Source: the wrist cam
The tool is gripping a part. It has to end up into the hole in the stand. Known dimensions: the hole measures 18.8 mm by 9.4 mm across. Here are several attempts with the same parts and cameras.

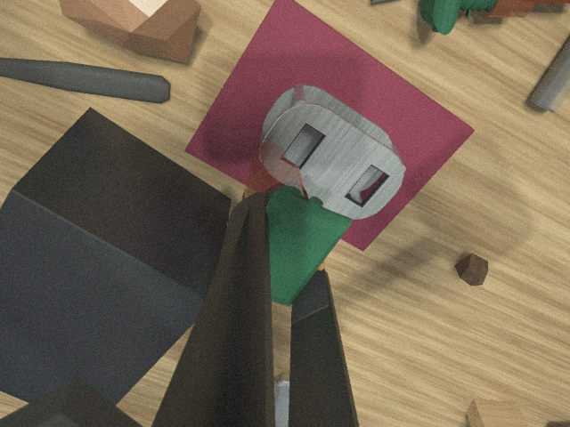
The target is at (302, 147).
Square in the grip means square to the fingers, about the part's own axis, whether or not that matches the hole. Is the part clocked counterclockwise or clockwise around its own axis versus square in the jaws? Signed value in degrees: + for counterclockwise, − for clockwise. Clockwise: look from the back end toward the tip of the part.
27
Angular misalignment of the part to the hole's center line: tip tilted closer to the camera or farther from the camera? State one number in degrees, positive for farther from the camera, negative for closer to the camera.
-5
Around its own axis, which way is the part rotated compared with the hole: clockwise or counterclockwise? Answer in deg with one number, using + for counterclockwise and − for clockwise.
5
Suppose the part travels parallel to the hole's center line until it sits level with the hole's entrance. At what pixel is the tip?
(264, 152)
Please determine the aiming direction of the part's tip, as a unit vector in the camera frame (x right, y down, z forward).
[-0.13, -0.59, 0.79]

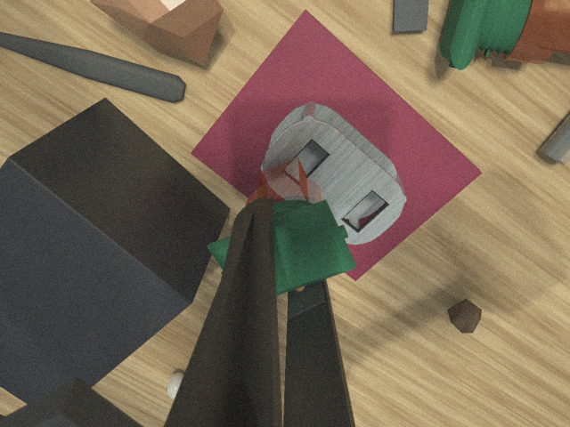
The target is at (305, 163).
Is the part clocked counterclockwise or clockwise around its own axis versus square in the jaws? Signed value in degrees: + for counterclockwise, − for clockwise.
-10
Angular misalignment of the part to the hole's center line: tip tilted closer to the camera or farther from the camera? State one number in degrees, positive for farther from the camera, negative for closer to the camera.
-3
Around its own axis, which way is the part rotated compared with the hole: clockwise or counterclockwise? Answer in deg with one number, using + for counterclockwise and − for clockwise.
-26
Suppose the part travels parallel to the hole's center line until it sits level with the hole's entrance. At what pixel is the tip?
(283, 169)
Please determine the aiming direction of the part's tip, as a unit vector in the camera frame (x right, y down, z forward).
[0.00, -0.52, 0.85]

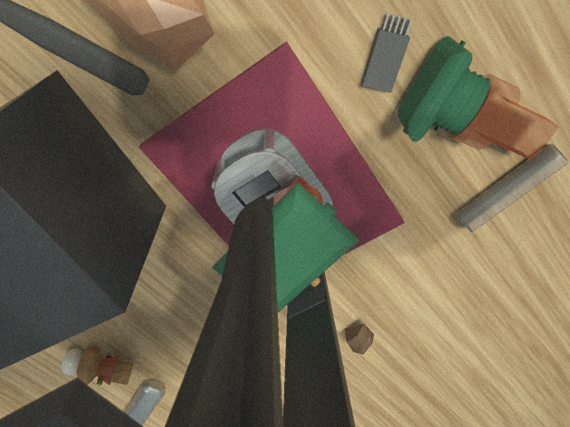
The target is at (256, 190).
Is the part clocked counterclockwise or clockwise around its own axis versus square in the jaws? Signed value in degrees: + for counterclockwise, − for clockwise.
12
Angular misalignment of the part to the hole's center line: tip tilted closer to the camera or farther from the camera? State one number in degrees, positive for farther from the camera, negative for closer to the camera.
11
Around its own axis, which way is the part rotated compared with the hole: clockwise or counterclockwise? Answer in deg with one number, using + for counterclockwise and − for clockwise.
13
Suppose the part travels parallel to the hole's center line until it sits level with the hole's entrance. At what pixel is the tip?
(292, 191)
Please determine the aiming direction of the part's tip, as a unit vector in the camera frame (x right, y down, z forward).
[0.07, -0.34, 0.94]
